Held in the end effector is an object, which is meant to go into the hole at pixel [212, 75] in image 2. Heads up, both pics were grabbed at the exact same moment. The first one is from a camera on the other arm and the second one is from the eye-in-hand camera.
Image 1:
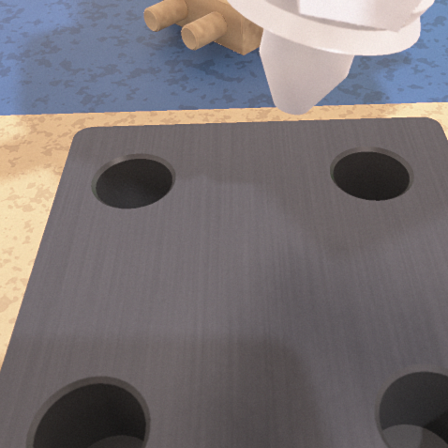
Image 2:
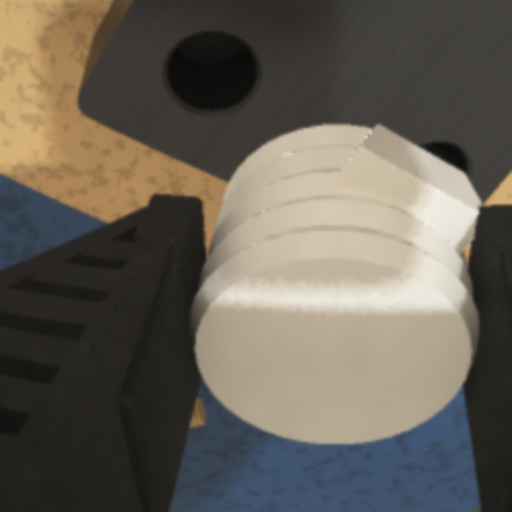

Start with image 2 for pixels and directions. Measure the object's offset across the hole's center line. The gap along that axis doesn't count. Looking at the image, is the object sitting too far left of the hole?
No
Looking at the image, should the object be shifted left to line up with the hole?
Yes
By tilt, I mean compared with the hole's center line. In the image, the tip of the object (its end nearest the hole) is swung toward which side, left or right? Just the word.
right
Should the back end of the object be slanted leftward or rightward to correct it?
It should be slanted rightward.
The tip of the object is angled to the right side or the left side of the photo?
It is angled to the right side.
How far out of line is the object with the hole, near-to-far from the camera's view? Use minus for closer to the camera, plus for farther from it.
+5.5 mm
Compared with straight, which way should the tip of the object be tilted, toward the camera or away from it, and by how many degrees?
Toward the camera, 7.7°
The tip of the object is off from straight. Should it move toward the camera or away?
toward
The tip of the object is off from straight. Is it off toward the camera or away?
away
